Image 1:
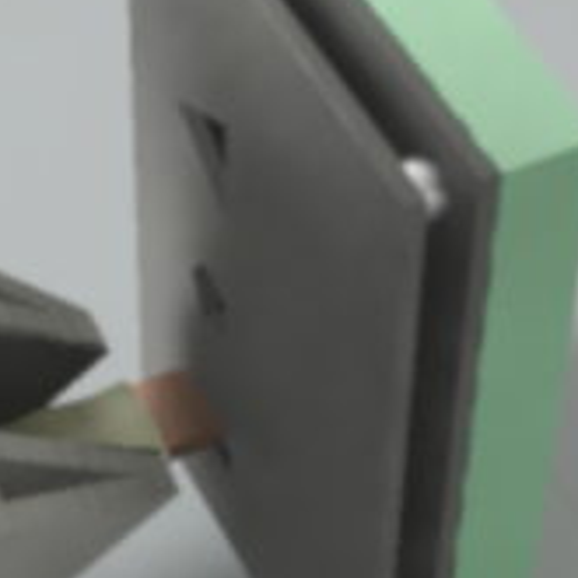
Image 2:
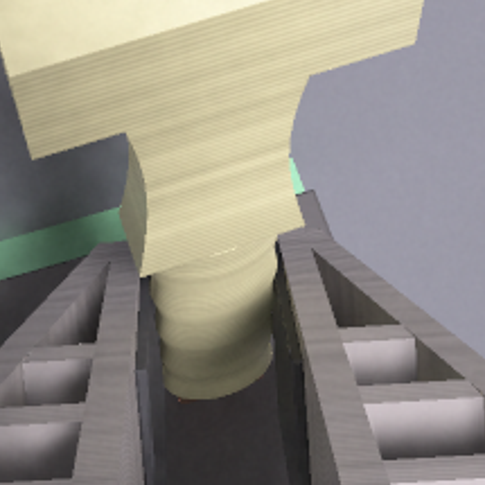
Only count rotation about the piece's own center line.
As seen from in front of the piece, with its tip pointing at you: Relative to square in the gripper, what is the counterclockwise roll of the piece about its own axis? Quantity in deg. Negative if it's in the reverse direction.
-15
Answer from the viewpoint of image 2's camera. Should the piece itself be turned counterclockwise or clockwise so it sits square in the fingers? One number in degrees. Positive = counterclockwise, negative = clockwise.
-15
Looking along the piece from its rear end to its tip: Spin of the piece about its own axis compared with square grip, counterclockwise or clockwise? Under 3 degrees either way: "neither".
counterclockwise
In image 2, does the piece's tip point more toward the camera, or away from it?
away
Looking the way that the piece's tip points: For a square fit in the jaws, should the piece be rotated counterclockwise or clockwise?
clockwise
